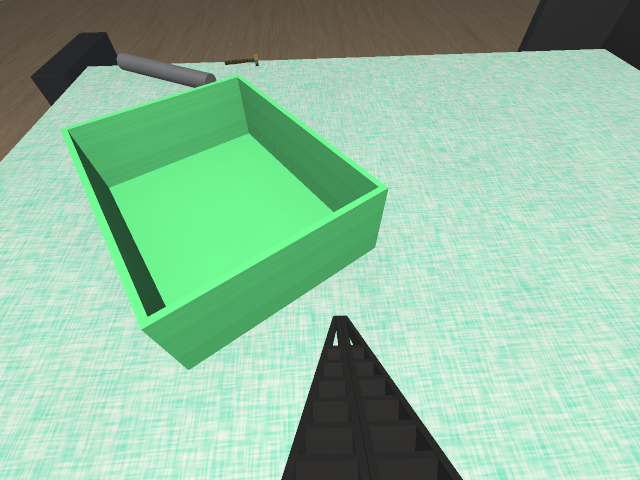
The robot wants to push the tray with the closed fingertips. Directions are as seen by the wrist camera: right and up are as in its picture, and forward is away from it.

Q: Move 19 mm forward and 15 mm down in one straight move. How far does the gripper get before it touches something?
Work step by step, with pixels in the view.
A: Path of the gripper's tip: (340, 320) to (337, 340)
Height above the table: 46 mm to 22 mm
Nothing is in the way.
Answer: All the way
